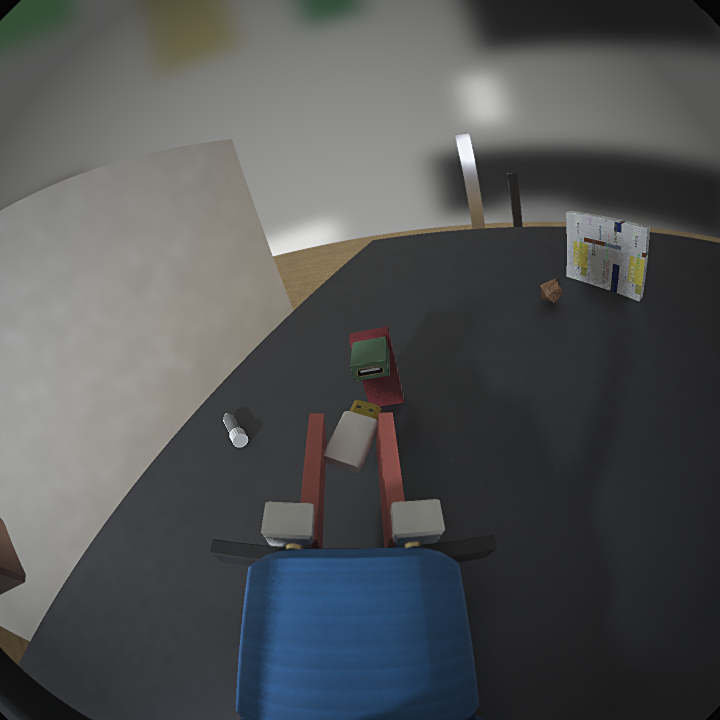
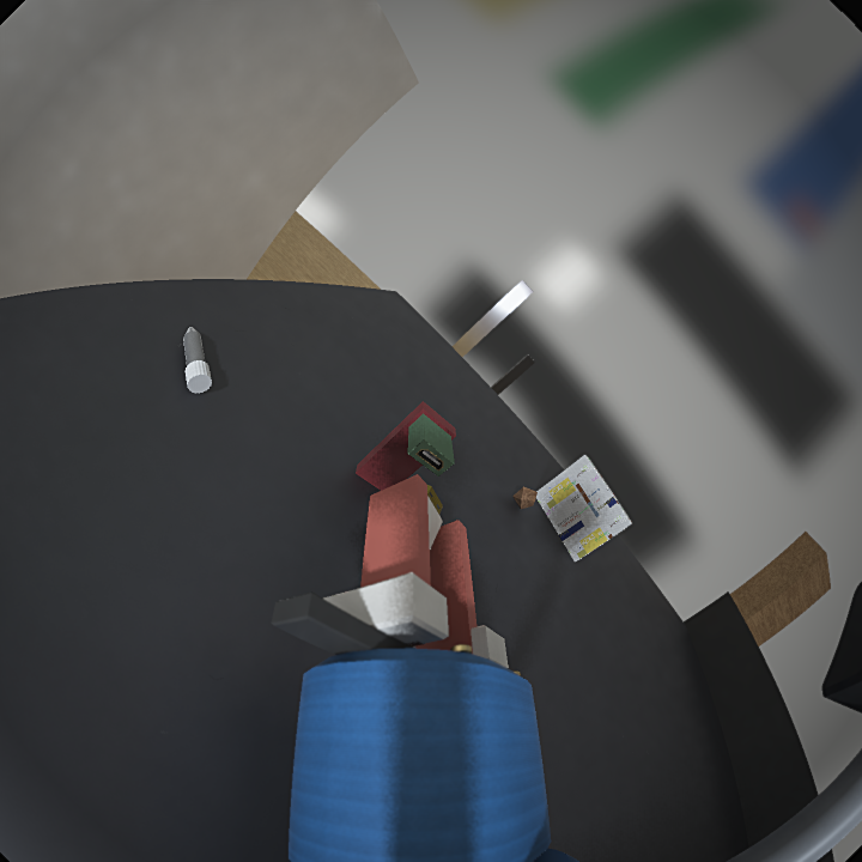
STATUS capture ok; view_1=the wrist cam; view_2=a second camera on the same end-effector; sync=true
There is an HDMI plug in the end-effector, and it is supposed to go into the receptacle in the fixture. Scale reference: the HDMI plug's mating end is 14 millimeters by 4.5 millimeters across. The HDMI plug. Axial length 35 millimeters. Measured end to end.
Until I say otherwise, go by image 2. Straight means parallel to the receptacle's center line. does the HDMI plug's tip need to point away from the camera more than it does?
no
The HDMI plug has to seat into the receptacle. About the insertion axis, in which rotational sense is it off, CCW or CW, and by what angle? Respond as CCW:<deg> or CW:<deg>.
CW:15
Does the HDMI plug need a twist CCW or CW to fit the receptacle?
It needs a 15° twist CCW.
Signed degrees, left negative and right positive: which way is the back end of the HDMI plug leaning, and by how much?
-17°
